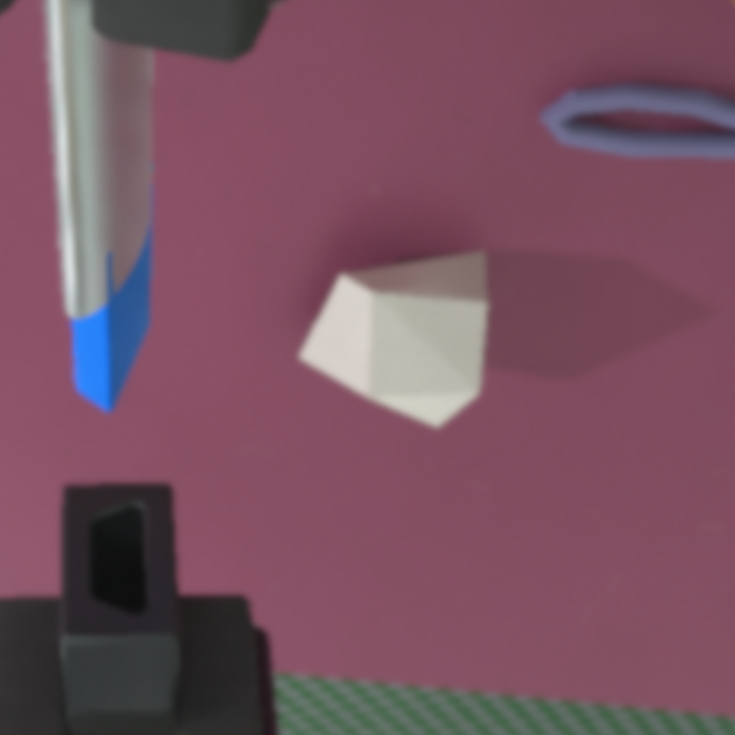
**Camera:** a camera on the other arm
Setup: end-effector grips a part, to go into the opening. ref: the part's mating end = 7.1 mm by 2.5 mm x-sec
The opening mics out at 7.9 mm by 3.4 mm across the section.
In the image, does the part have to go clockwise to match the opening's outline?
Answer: No.
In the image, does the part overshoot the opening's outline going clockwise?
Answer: Yes.
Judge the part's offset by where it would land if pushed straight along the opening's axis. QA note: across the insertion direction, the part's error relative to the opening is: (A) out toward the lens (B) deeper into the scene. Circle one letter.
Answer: B
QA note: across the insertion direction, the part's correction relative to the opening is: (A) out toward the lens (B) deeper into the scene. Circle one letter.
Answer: A
